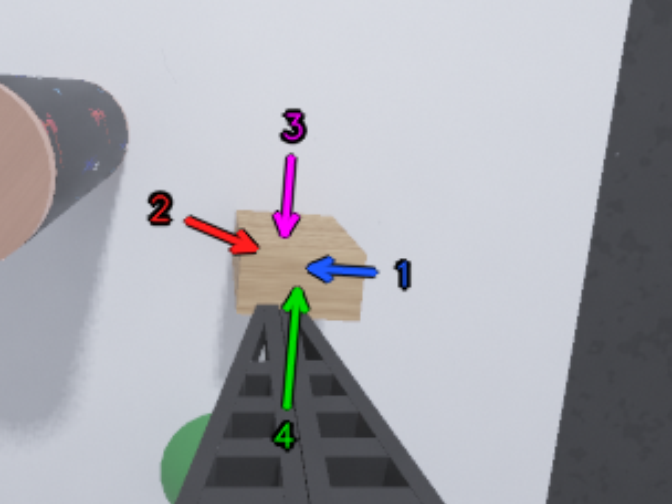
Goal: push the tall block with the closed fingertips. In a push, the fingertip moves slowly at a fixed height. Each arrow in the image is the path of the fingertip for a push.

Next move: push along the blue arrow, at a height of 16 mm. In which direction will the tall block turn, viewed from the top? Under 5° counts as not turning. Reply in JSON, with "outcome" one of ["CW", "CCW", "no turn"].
{"outcome": "CW"}
